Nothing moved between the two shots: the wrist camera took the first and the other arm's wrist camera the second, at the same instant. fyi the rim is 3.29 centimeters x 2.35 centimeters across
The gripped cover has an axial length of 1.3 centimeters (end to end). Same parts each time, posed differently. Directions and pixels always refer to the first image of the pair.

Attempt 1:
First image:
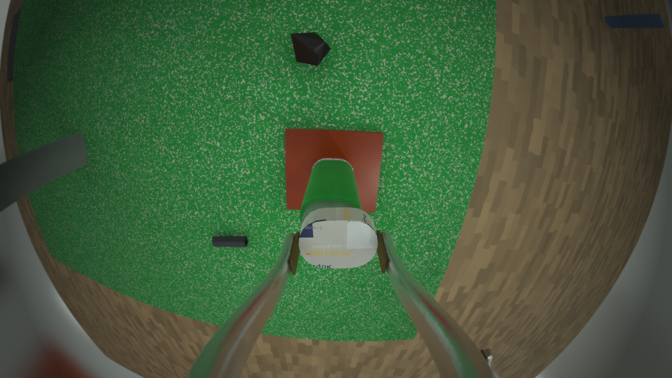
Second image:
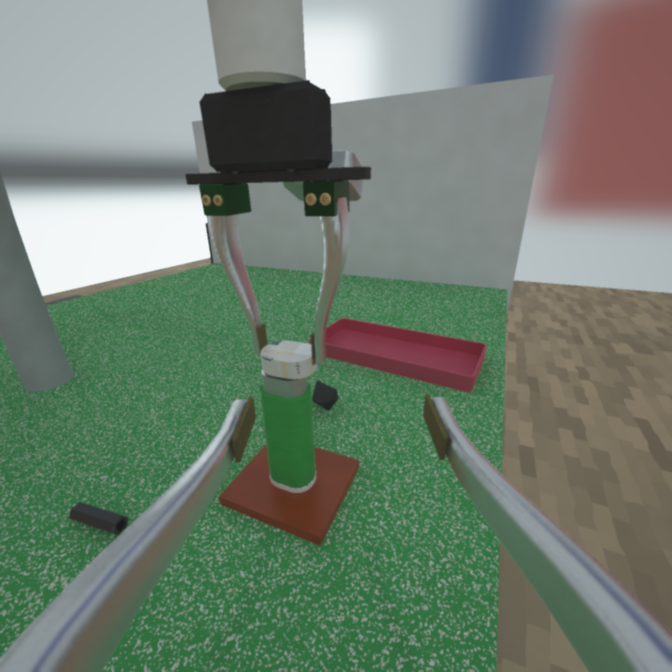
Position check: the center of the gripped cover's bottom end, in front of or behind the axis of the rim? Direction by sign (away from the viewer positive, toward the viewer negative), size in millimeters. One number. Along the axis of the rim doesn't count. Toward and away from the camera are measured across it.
-1.4
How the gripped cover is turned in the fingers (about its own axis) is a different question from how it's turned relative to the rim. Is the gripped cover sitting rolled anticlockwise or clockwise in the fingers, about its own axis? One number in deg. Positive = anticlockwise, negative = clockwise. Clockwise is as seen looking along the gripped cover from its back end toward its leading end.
0
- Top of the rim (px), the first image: (330, 230)
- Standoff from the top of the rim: 3.3 mm

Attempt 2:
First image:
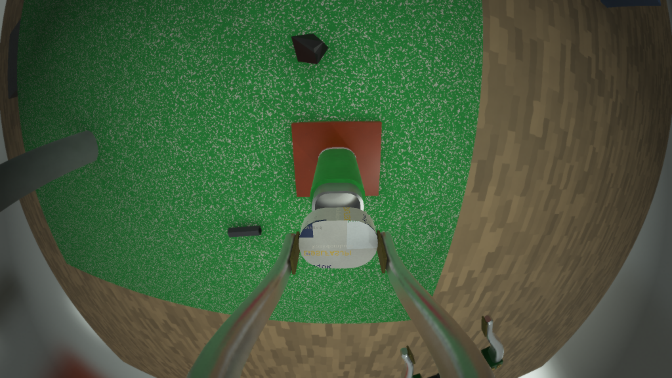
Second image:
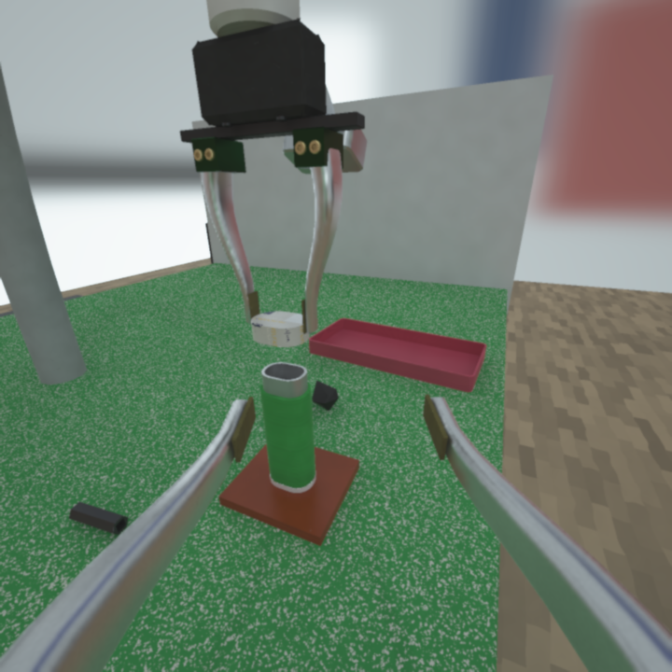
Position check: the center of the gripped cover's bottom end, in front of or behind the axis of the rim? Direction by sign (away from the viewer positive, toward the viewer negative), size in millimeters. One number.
0.0
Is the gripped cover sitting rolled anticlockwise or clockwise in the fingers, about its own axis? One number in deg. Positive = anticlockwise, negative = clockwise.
0
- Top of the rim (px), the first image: (337, 208)
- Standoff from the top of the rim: 26.4 mm

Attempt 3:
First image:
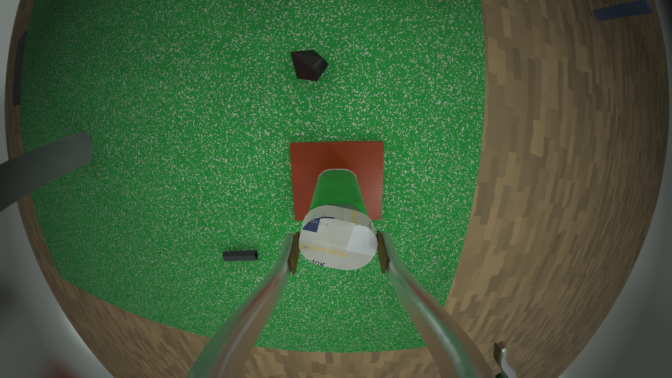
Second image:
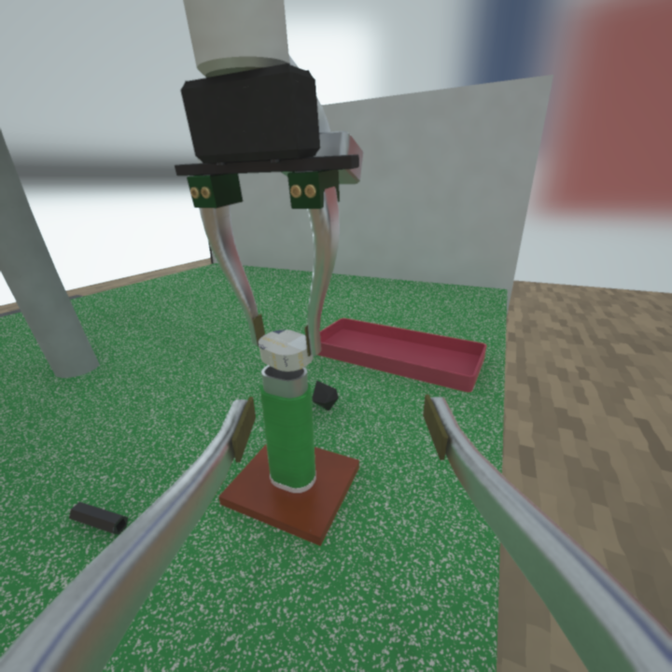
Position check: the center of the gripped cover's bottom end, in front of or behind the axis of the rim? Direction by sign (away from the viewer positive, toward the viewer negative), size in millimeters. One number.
-4.6
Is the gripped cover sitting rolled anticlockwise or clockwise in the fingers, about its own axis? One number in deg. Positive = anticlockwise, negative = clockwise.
-15
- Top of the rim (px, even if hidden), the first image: (337, 231)
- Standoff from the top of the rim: 8.9 mm

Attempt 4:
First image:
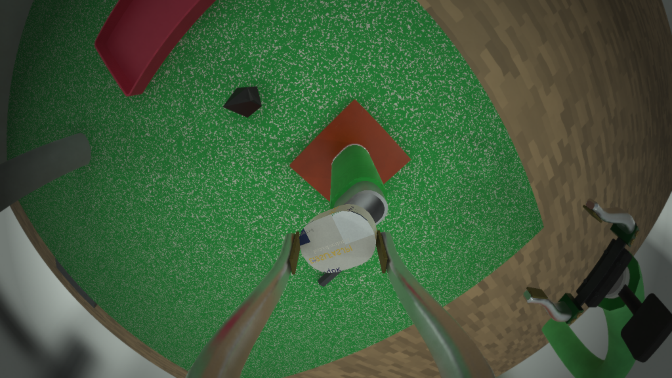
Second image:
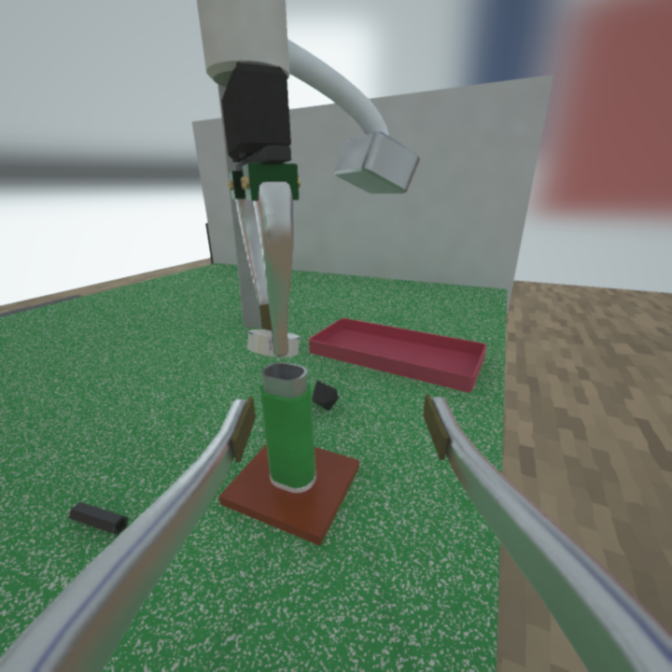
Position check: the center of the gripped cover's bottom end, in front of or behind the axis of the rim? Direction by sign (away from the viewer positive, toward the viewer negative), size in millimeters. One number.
3.7
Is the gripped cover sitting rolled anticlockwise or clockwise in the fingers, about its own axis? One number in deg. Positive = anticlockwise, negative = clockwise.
24
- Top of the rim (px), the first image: (360, 215)
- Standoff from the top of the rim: 11.6 mm
